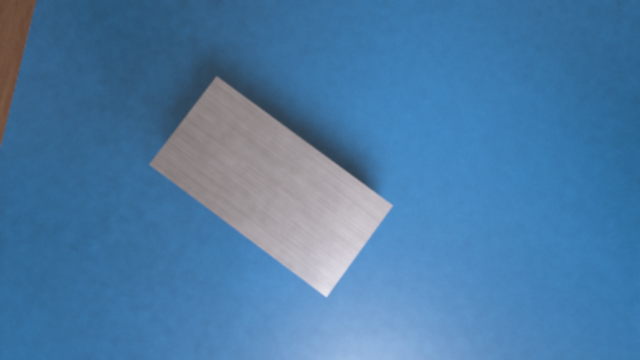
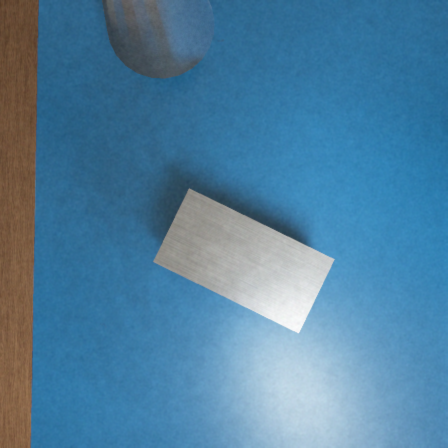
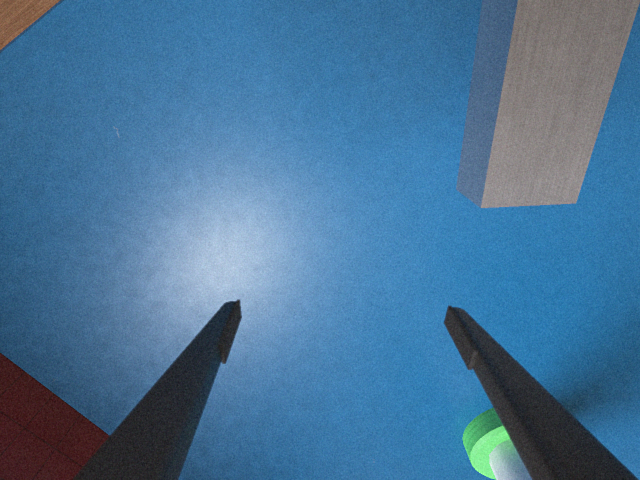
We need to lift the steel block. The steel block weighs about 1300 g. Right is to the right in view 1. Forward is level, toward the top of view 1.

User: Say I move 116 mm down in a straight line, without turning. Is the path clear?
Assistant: No
